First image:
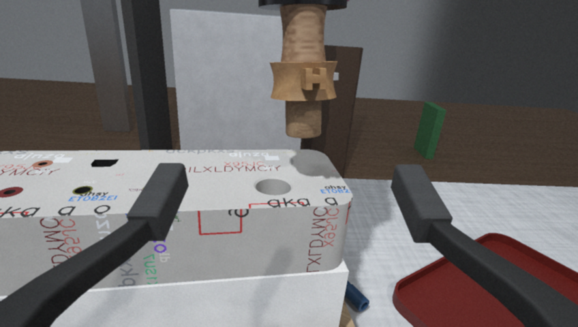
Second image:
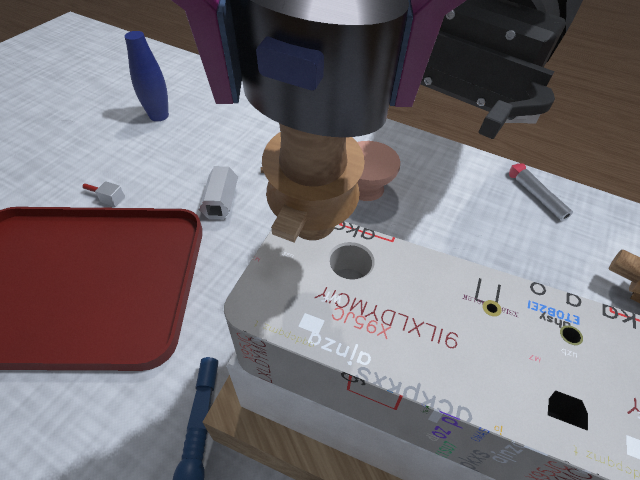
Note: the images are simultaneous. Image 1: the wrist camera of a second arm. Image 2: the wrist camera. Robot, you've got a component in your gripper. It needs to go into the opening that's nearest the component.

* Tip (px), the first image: [303, 134]
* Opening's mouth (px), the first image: [273, 185]
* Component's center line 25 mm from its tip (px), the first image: [303, 85]
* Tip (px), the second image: [312, 221]
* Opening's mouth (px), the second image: [351, 260]
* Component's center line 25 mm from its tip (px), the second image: [312, 181]
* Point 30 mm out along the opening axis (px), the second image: [356, 214]
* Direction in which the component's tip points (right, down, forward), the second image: [-0.02, 0.53, 0.85]
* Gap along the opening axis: 26.3 mm
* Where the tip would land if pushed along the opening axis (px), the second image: [312, 261]
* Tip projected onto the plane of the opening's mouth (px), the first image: [299, 178]
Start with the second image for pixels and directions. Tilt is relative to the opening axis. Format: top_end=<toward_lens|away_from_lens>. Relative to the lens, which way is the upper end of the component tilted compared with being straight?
top_end=toward_lens
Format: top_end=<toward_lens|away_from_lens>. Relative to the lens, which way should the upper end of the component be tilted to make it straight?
top_end=away_from_lens
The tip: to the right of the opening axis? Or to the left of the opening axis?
Left
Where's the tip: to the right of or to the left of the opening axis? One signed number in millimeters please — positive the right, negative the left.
-17.1
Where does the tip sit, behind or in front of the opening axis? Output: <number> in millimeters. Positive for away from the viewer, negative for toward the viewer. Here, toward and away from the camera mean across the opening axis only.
-1.7
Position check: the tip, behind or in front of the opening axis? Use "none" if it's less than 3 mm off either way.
none
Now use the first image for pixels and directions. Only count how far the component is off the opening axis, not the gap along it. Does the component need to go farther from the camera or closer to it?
Closer to the camera, by 10.1 mm.
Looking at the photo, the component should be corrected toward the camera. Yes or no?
Yes
